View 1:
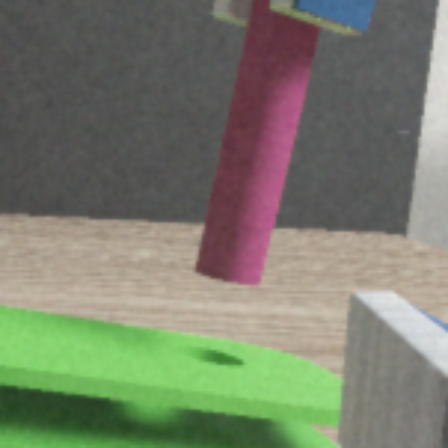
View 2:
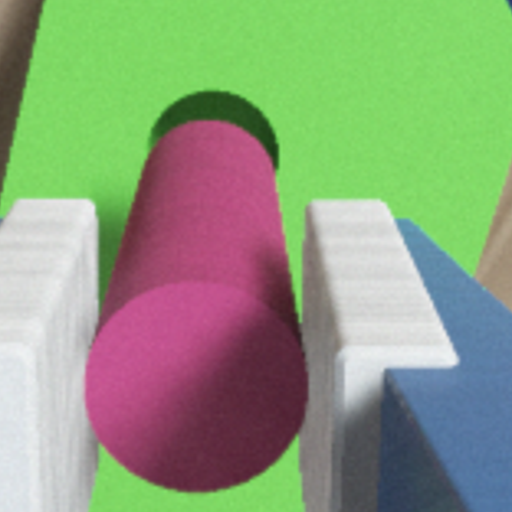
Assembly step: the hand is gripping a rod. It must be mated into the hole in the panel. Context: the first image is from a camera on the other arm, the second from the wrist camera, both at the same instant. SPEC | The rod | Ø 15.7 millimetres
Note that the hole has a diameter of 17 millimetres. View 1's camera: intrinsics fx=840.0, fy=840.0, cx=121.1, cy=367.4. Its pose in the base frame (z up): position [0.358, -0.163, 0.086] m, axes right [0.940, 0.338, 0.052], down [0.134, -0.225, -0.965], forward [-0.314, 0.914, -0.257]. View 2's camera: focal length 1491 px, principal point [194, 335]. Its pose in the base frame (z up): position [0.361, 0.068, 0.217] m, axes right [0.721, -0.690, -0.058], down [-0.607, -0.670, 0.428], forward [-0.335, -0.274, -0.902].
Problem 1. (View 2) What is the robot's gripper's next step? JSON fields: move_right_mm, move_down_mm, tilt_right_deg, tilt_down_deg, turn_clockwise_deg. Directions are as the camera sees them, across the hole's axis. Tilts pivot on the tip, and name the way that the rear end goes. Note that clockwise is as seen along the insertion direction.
{"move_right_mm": 0.3, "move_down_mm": -0.1, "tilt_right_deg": 0, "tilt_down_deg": 0, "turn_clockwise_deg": 0}
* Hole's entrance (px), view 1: [210, 355]
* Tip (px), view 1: [226, 278]
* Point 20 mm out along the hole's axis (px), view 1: [229, 274]
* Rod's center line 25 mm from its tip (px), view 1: [251, 171]
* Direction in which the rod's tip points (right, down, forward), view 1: [-0.19, 0.96, 0.22]
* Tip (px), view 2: [207, 188]
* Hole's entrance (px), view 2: [212, 156]
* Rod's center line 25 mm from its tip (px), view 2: [204, 239]
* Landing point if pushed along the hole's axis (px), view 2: [209, 158]
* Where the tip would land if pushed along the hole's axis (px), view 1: [209, 355]
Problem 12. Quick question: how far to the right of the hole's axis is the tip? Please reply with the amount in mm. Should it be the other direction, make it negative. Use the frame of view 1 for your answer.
-0.3
